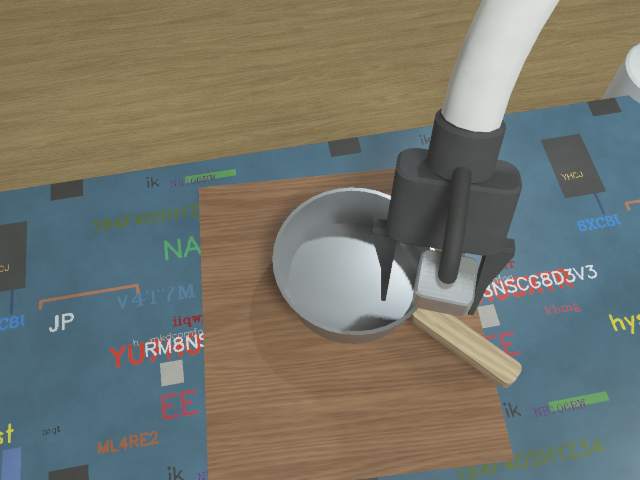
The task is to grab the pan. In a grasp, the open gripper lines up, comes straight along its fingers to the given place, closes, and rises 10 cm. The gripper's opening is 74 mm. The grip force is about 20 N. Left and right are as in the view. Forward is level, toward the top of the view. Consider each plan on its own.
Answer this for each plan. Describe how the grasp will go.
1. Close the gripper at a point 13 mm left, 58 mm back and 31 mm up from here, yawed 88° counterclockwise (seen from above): The fingers miss it, and close on air.
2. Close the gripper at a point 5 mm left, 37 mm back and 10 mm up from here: A finger hits the pan on the way in.
